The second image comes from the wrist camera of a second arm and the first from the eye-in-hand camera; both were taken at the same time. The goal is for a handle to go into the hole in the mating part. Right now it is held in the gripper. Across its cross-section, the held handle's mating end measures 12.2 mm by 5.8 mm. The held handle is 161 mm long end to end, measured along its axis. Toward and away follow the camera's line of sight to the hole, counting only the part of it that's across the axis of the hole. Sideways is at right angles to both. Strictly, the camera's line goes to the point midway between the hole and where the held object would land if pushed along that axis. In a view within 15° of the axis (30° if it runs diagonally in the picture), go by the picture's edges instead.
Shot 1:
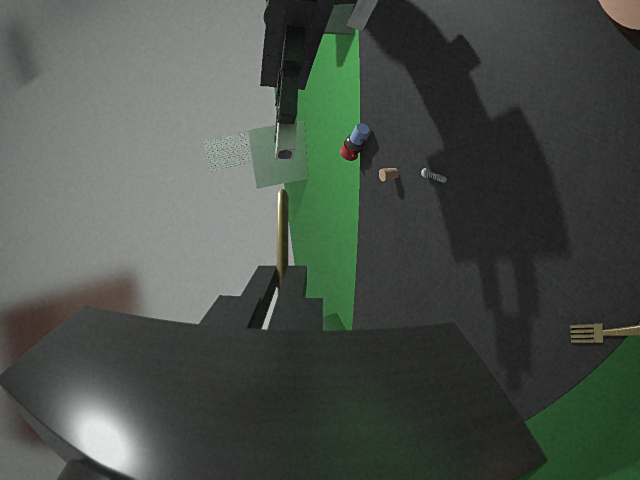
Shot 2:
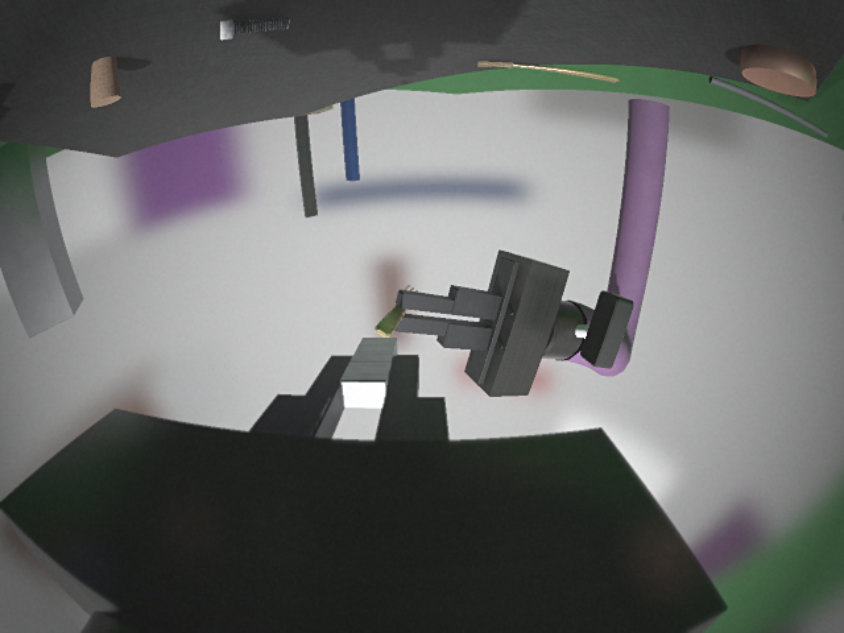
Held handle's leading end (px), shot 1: [283, 190]
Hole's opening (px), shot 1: [285, 154]
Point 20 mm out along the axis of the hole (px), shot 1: [284, 178]
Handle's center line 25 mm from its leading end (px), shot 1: [282, 222]
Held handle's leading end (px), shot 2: [381, 333]
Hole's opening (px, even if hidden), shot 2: [380, 348]
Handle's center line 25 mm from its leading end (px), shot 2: [389, 323]
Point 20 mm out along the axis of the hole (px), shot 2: [384, 337]
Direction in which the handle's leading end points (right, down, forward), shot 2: [-0.13, 0.26, -0.96]
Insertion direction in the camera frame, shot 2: [-0.01, 0.26, -0.96]
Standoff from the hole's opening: 29.2 mm
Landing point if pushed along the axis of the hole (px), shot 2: [375, 348]
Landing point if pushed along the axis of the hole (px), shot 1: [284, 156]
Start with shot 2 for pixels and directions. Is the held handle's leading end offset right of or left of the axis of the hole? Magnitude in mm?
3.0 mm left
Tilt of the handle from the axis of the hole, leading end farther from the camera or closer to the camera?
Farther
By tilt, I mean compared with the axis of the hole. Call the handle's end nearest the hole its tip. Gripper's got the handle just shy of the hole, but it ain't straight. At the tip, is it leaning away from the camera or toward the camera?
Away
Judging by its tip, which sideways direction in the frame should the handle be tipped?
Right
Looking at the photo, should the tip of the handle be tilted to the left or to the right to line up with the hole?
To the right.
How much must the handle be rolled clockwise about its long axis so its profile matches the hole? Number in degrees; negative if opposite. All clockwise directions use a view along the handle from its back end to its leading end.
+33
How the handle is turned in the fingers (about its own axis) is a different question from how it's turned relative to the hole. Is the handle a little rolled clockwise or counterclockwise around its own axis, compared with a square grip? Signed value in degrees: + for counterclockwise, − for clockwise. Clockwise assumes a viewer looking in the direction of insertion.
+19
